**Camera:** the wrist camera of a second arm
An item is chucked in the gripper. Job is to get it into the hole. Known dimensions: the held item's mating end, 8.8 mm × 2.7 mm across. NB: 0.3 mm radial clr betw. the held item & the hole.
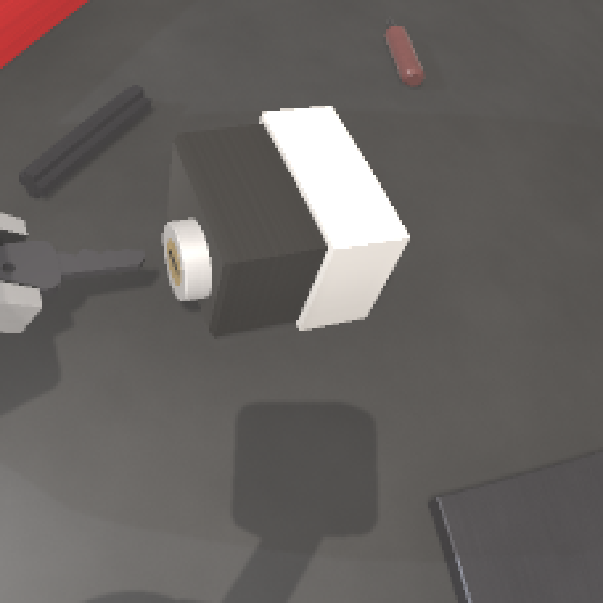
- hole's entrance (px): (173, 262)
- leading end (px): (144, 255)
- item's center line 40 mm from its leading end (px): (14, 271)
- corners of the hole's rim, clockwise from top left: (170, 247), (178, 271), (177, 277), (169, 253)
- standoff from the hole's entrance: 8 mm
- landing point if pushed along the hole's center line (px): (169, 251)
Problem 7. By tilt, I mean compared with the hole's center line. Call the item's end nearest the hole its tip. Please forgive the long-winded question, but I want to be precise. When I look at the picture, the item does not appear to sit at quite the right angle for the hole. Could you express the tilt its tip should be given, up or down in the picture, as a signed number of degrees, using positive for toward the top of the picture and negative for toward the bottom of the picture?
+3.9°
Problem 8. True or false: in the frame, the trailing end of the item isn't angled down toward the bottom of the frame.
True
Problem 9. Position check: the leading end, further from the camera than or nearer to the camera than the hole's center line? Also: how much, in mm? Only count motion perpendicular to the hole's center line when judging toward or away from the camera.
Hard to tell from this view: somewhere between 9 mm nearer and 7 mm further. A closer look or another angle would help.
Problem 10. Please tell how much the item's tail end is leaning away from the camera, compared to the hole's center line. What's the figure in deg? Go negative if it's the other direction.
-6.2
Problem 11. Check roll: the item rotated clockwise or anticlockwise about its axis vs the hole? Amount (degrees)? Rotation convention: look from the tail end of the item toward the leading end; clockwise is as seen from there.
Hard to tell from this view: probably between 7.0° clockwise and 37.0° anticlockwise. A closer look or another angle would help.
